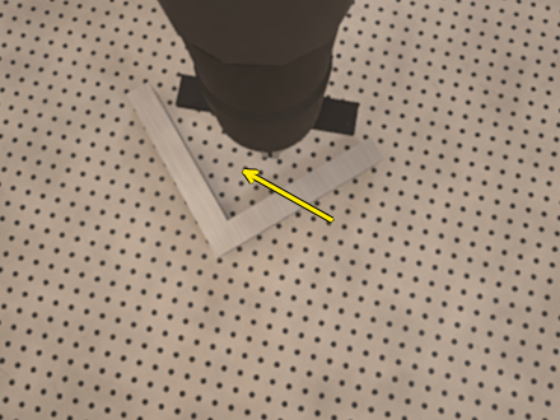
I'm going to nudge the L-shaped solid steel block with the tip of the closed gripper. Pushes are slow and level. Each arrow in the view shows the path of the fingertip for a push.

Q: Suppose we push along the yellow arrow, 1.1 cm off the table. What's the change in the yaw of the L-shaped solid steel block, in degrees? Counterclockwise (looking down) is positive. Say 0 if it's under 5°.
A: 10
